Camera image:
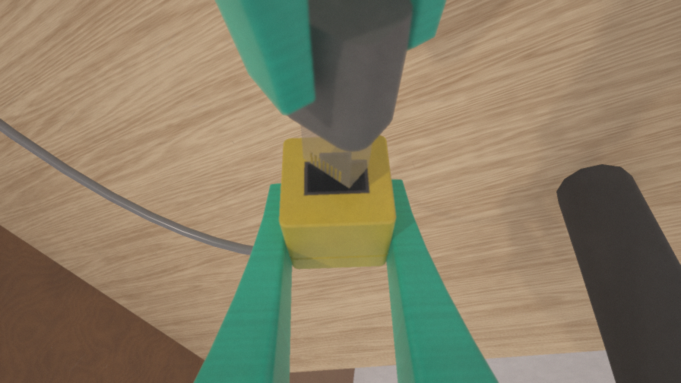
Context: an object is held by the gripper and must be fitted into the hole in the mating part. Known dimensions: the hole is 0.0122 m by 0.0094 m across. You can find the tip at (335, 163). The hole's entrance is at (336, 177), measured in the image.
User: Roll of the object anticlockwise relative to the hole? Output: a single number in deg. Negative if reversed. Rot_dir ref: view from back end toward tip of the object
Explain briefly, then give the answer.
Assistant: Across its tip, its midline runs from (313, 148) to (358, 177)
Matched to the hole, that would run from (307, 163) to (364, 162)
So it's rolled about 39° clockwise
=> -39

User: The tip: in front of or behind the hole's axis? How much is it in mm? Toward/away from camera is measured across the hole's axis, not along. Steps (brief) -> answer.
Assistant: Tip at (335, 163), hole at (336, 177)
Gap along the axis ≈ 4.7 mm
Pushed straight in, it lands at (336, 176)
Its miss has a component of 1.0 px away from the viewer
Scale that way ≈ 3.9 px/mm
Offset = 1.0 / 3.9 = 0.3 mm
=> 0.3 mm behind

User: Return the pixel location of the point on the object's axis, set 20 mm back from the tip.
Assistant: (338, 90)

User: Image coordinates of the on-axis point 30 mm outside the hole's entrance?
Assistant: (332, 65)

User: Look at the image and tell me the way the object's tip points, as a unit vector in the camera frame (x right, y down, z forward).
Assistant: [-0.03, 0.53, 0.85]

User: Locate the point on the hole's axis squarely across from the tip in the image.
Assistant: (335, 164)

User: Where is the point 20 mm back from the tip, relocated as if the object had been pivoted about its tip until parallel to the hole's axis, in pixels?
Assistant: (333, 90)
